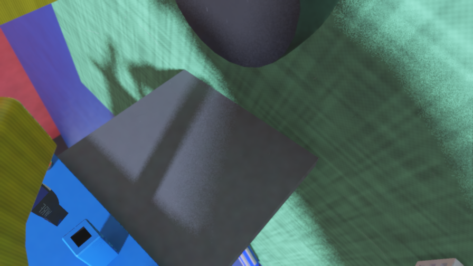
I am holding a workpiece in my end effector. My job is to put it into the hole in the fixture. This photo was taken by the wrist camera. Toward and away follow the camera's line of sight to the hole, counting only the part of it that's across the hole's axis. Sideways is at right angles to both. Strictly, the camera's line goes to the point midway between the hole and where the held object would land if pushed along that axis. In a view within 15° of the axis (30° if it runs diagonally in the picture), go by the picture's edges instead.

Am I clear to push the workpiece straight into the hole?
Not yet. Turn the workpiece 16 degrees clockwise, as seen from its rear end. Then push it straight in.

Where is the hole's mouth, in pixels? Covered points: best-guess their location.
(81, 236)

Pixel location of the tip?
(57, 216)

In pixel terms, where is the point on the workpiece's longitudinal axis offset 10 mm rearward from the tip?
(39, 201)

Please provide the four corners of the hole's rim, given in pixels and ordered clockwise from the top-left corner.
(70, 237), (83, 226), (92, 236), (78, 247)

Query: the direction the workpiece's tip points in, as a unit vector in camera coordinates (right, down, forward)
[-0.02, 0.60, 0.80]

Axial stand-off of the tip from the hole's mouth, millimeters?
16.1 mm

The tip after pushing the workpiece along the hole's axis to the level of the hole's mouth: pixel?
(80, 236)
